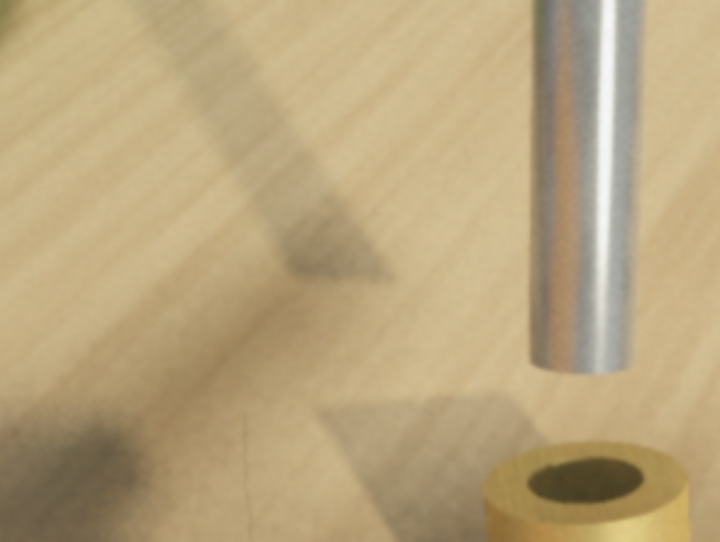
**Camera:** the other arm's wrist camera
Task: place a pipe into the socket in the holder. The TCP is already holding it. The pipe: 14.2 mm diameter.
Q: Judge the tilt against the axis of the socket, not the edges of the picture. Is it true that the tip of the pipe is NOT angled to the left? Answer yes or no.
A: no
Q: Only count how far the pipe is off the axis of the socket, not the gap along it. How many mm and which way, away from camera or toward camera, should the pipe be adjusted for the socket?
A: 3.8 mm toward the camera.
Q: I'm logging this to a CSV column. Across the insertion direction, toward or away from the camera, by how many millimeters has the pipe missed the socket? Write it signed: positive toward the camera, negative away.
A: -3.8
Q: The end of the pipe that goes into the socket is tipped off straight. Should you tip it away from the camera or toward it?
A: away
